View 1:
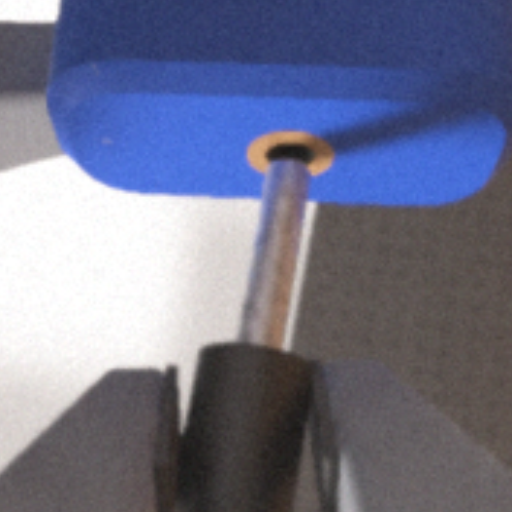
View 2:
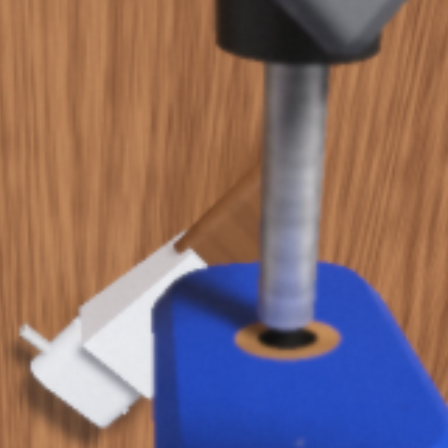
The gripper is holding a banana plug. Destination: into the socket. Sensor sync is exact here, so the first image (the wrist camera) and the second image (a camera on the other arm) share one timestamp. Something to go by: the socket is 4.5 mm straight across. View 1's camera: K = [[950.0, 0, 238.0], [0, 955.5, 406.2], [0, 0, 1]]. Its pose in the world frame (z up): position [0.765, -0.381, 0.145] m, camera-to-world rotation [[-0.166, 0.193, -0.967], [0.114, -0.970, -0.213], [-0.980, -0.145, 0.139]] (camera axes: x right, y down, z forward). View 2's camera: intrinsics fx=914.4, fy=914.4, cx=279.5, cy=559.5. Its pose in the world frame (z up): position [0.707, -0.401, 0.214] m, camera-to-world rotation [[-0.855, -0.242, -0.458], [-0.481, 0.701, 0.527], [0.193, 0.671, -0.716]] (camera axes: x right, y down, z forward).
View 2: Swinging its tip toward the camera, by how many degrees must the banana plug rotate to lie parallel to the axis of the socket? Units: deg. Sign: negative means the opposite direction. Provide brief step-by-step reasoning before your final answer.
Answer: Tip at [284, 323]
10 mm back along its center line: [291, 181]
If it were straight, that would be at [283, 176]
The difference has a component of 4.3 px toward the camera
At about 3.72 px/mm, that's 4.3 / 3.72 = 1.2 mm
Its rear end leans asin(1.2 / 10) = 7° that way, so its tip points away from the camera
So: 7
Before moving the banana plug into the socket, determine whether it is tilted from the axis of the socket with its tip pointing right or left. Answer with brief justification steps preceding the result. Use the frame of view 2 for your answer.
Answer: Tip at [284, 323]
10 mm back along its center line: [291, 181]
If it were straight, that would be at [283, 176]
The difference has a component of 8.3 px right
At about 15.33 px/mm, that's 8.3 / 15.33 = 0.5 mm
Its rear end leans asin(0.5 / 10) = 3° that way, so its tip points left
So: left
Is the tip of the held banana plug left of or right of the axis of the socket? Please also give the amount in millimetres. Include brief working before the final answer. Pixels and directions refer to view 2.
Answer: Tip at [284, 323], socket at [287, 338]
Gap along the axis ≈ 1.2 mm
Pushed straight in, it lands at [285, 338]
Its miss has a component of 2.6 px left
Scale that way ≈ 13.73 px/mm
Offset = 2.6 / 13.73 = 0.2 mm
So: left, 0.2 mm
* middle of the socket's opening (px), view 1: [290, 155]
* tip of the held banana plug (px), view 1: [290, 166]
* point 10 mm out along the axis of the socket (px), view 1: [286, 260]
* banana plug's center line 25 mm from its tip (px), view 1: [242, 445]
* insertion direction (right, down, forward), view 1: [0.05, -0.95, 0.29]
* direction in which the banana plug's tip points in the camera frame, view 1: [0.17, -0.95, 0.25]
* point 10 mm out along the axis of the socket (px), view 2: [286, 194]
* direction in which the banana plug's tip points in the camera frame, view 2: [-0.04, 0.74, 0.67]
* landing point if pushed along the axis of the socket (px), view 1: [290, 154]
